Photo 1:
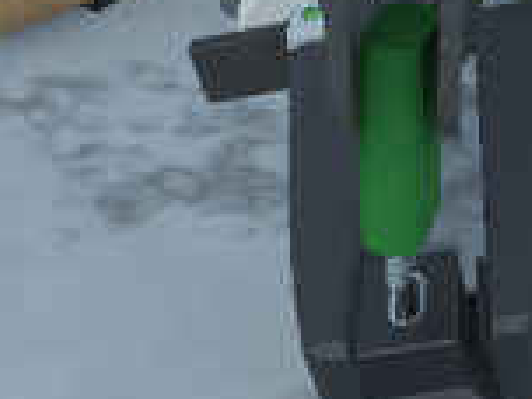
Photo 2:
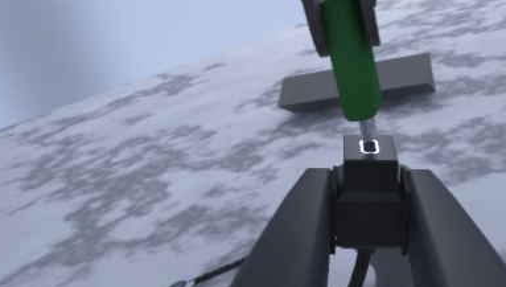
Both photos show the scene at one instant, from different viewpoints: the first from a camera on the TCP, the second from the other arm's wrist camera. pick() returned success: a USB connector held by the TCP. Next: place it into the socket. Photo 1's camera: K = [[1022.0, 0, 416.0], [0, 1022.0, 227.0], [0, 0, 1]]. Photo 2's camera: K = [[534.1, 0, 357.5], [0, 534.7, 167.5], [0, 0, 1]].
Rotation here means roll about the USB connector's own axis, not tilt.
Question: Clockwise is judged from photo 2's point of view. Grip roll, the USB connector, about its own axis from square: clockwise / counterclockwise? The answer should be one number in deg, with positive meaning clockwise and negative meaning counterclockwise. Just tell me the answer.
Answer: 11
